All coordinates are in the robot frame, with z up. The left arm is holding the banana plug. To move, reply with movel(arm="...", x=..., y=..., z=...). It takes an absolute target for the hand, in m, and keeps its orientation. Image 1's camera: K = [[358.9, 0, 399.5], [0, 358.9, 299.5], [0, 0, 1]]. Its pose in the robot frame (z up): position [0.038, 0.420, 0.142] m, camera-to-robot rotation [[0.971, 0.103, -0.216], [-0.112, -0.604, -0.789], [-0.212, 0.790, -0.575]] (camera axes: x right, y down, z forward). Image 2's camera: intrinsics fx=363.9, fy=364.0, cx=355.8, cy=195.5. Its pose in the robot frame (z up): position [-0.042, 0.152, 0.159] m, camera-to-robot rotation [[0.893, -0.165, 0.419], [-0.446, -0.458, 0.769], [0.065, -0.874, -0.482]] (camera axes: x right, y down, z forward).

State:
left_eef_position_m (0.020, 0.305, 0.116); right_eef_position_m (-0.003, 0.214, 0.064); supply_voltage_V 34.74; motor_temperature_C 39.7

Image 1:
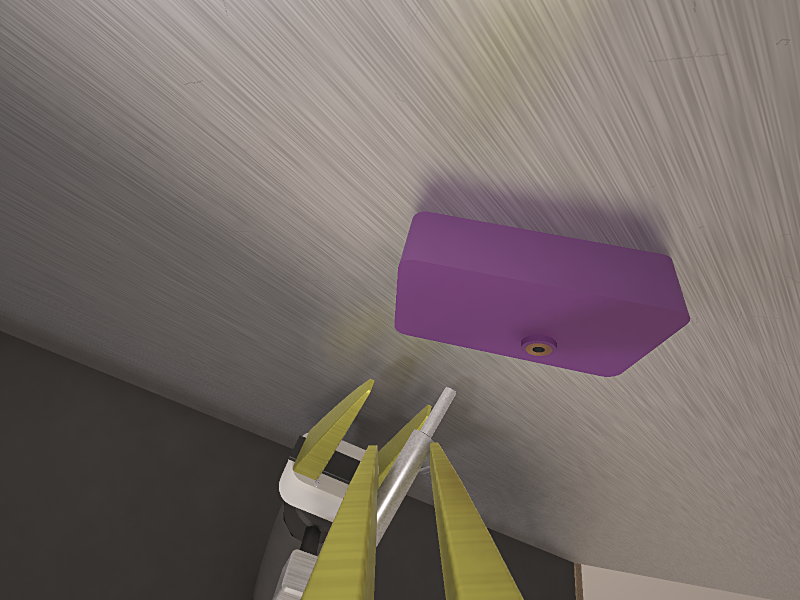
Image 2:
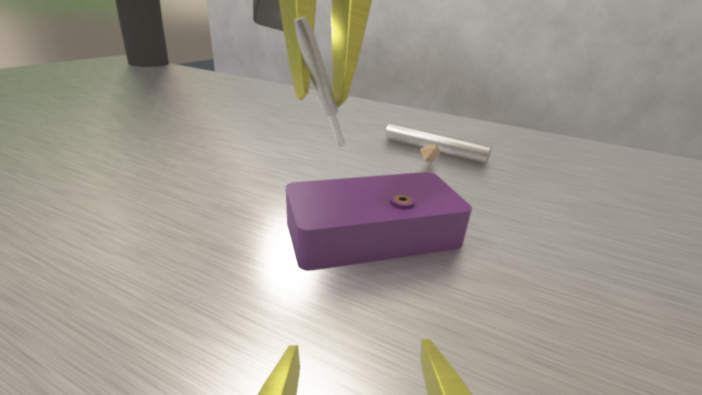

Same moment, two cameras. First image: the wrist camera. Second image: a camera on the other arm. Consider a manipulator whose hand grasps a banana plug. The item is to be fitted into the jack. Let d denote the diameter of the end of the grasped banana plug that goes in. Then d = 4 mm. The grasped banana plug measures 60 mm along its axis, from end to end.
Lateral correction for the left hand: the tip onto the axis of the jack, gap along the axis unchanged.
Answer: movel(arm="left", x=0.051, y=0.290, z=0.116)
